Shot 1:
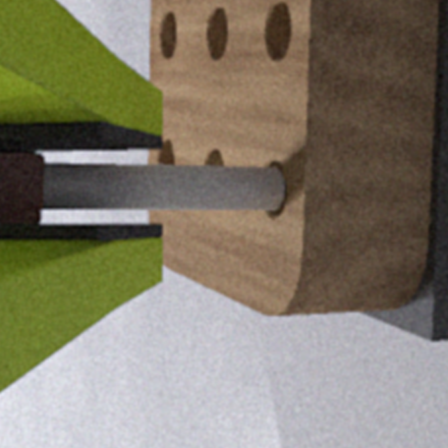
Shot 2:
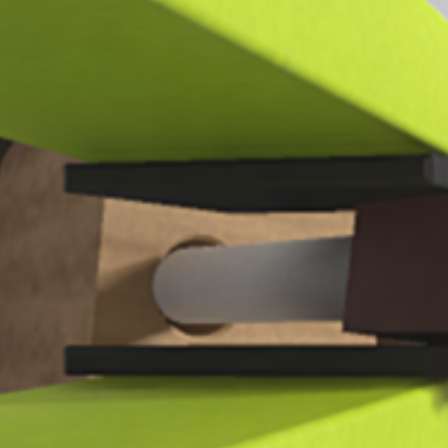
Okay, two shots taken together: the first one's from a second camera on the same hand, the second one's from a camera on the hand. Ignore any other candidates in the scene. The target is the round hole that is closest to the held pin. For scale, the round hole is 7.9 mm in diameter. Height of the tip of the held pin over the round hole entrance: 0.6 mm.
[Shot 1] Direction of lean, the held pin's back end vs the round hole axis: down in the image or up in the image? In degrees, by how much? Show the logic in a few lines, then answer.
Leading end at (274, 188)
30 mm back along its center line: (77, 186)
If it were straight, that would be at (63, 193)
The difference has a component of 7.2 px up in the image
At about 7.78 px/mm, that's 7.2 / 7.78 = 0.9 mm
Its back end leans asin(0.9 / 30) = 2° that way, so its leading end points down in the image
So: Up, 2°

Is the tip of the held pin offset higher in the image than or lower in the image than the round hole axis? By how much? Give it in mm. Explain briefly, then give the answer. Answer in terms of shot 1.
Leading end at (274, 188), round hole at (273, 188)
Gap along the axis ≈ 0.6 mm
Pushed straight in, it lands at (278, 188)
Its miss has a component of 0.2 px down in the image
Scale that way ≈ 7.27 px/mm
Offset = 0.2 / 7.27 = 0.0 mm
So: 0.0 mm

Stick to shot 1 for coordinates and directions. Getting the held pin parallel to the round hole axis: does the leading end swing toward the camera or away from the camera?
Toward

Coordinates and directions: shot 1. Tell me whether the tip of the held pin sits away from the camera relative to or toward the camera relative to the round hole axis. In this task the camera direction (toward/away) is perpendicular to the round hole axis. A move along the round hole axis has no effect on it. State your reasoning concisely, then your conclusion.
Shot 1: leading end at (274, 188), round hole at (273, 188)
Shot 2: leading end at (185, 286), round hole at (200, 287)
Let g be the gap along the axis, d the offset away from shot 1's camera, and s the offset downward in shot 1
s ≈ 0.0 mm
In shot 1 it looks -0.2 mm out along the axis: 0.91 g + 0.42 d = -0.2
In shot 2 it looks -1.1 mm out along the axis: 0.55 g + 0.83 d + 0.08 s = -1.1
Solving: g = 0.6 mm, d = -1.7 mm
So: Toward

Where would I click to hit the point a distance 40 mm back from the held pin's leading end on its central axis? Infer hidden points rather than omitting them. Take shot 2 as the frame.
(429, 274)

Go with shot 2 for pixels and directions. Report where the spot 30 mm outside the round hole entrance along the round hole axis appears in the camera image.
(436, 268)

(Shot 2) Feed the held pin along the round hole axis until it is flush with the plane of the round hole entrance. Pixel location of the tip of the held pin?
(181, 286)

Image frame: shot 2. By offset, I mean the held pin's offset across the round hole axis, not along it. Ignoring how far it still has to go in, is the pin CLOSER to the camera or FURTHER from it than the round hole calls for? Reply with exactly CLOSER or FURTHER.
CLOSER

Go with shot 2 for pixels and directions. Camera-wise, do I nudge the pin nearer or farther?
farther
